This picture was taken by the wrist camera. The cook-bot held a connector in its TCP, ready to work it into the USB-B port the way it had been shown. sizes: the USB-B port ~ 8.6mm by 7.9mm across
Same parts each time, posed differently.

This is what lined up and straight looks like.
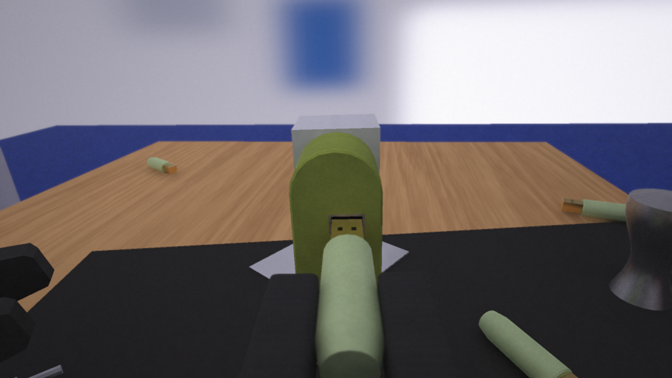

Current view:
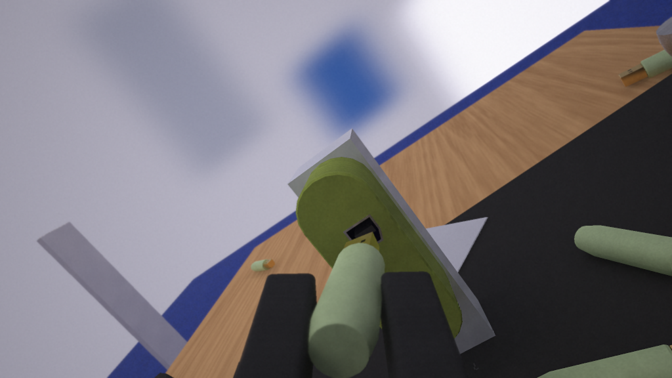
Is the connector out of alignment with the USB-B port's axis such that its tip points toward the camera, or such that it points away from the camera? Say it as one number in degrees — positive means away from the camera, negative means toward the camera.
+7
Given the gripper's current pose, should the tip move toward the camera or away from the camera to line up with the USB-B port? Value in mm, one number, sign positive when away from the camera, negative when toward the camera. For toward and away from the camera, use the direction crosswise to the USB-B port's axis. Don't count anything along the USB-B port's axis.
0

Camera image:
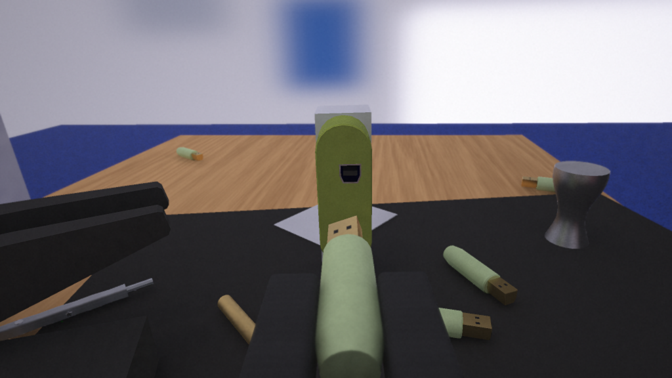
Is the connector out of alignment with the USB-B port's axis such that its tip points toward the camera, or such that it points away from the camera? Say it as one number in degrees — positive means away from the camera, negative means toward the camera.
0
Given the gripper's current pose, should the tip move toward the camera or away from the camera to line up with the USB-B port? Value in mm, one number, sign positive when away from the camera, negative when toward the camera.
+7

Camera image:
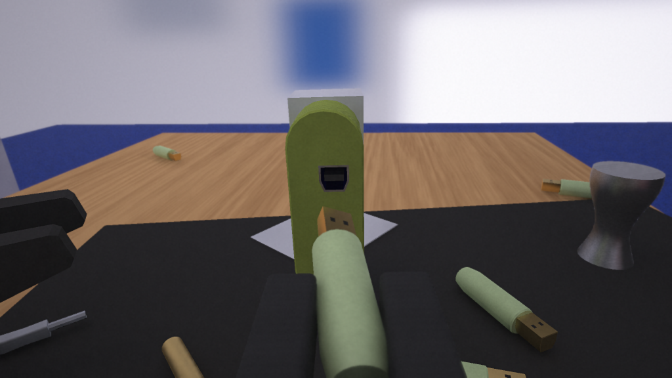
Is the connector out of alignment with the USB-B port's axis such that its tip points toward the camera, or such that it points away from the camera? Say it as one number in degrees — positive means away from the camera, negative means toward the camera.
-7
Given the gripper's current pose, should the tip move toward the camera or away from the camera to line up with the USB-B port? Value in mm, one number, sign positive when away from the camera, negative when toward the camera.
-3

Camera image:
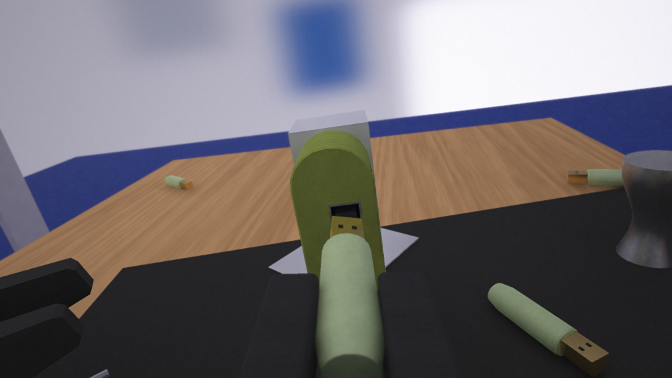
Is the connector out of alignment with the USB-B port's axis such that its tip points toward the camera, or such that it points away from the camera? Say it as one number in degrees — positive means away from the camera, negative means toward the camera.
-2
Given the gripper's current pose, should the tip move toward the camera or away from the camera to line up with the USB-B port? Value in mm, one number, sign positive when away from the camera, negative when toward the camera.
+2

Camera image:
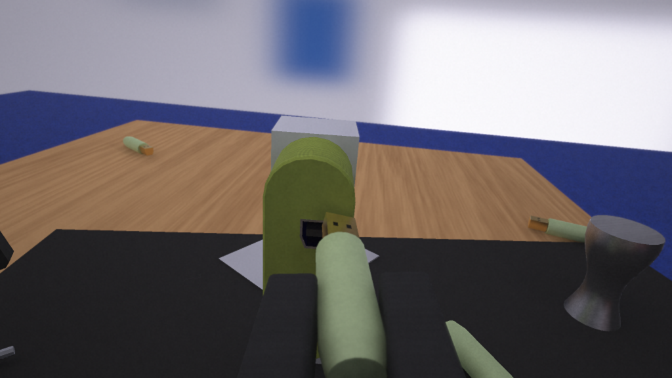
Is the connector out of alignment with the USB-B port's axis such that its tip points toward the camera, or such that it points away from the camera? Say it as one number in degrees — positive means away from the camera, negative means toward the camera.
-2
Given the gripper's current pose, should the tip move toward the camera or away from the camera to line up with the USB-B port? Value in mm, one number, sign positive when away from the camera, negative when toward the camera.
+4

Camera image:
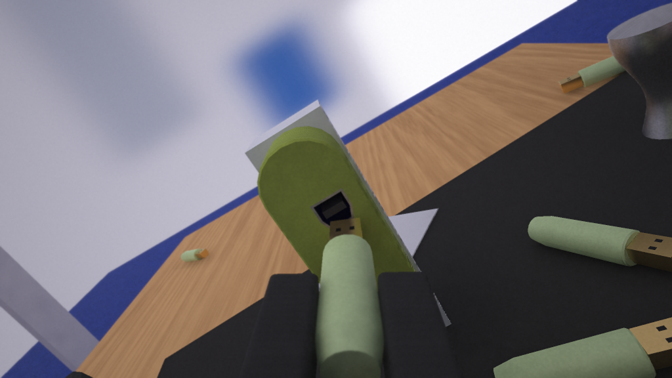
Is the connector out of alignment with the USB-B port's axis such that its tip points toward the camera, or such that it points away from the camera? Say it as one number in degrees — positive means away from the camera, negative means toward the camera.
-2
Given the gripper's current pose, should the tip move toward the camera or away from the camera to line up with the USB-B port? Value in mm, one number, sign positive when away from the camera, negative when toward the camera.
-6

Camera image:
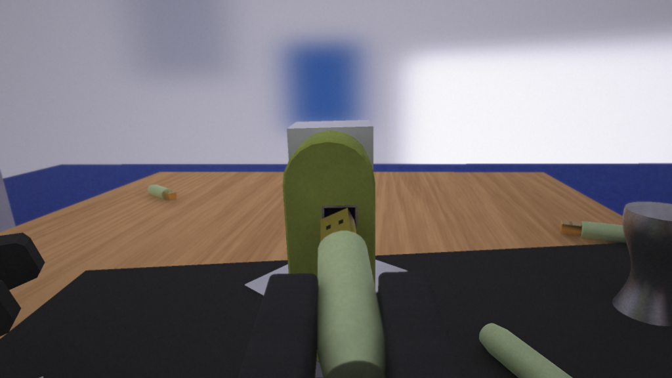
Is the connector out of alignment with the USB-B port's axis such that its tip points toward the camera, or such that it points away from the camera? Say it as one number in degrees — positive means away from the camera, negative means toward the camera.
-11
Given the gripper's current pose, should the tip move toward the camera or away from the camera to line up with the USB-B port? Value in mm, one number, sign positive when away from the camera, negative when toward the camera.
0
